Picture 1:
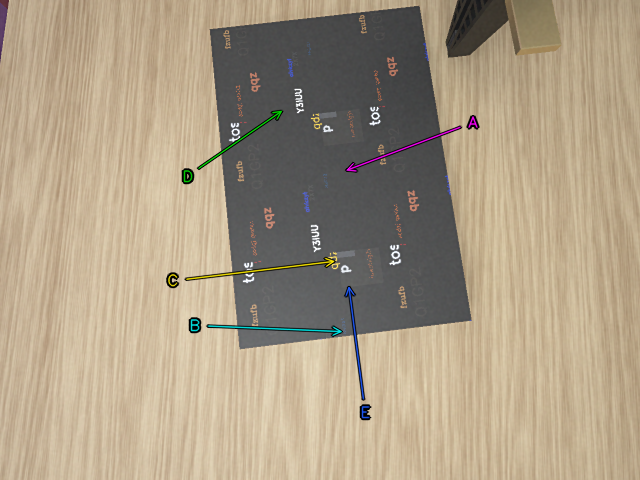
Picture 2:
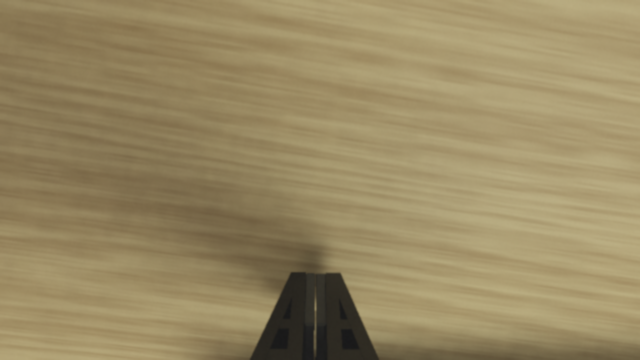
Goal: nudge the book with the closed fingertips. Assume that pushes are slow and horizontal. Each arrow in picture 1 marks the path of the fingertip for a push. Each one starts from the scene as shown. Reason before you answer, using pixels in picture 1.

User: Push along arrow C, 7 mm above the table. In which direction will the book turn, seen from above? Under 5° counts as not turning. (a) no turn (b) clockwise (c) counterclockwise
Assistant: Center of mass: (333, 173)
Path: (186, 279) to (333, 261)
Looking along the push, its line passes 59 mm right of the center of mass.
Pushing on the right turns it counterclockwise.
Answer: c

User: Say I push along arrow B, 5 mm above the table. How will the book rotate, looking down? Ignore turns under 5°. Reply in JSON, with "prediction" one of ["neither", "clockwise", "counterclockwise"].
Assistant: Center of mass: (333, 173)
Path: (208, 326) to (340, 331)
Looking along the push, its line passes 106 mm right of the center of mass.
Pushing on the right turns it counterclockwise.
Answer: {"prediction": "counterclockwise"}
